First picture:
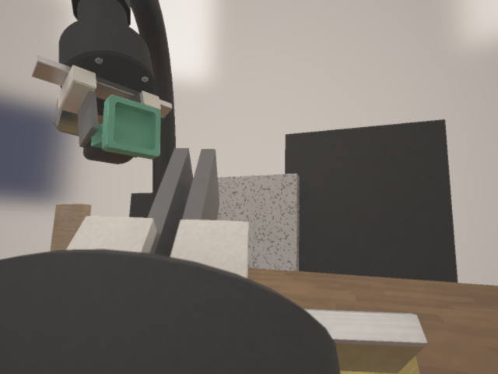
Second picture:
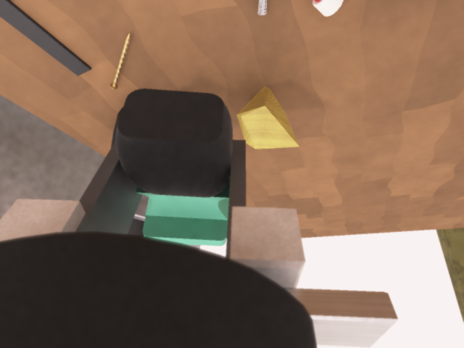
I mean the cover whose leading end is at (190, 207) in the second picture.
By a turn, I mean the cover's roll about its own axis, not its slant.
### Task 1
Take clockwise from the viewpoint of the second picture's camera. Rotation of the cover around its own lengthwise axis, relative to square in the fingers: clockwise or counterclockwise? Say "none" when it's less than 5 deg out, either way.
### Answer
none
